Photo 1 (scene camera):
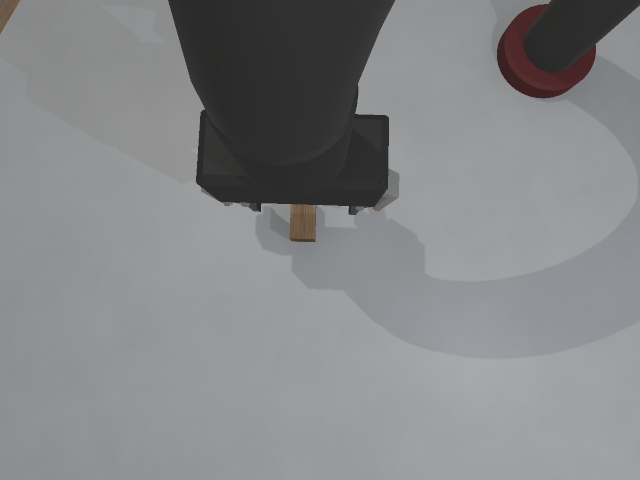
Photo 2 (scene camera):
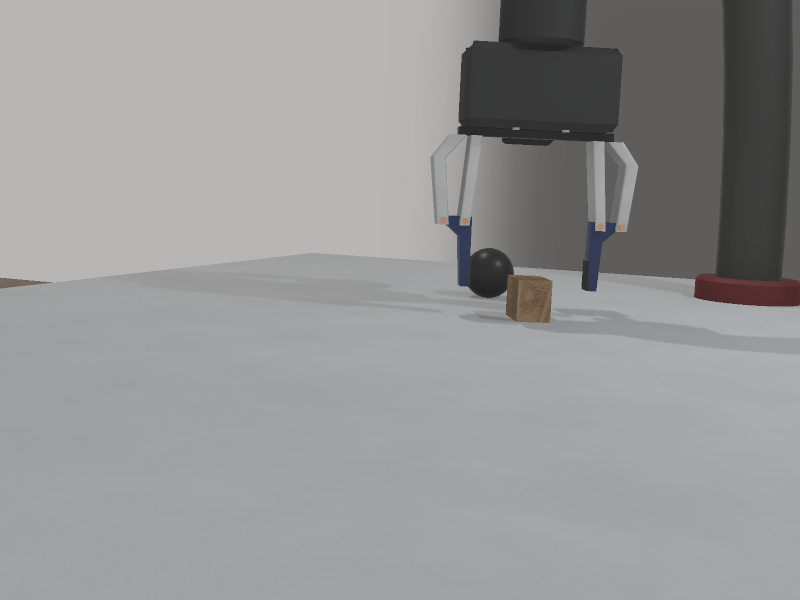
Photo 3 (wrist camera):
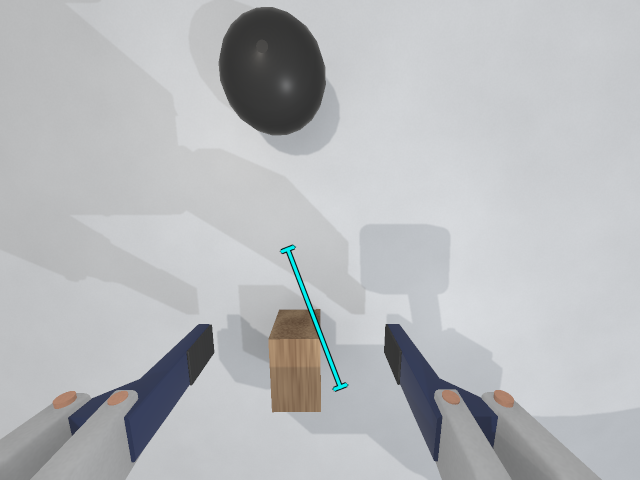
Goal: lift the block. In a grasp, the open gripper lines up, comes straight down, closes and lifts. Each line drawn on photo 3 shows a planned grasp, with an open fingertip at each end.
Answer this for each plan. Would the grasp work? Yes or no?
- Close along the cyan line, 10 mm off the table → No
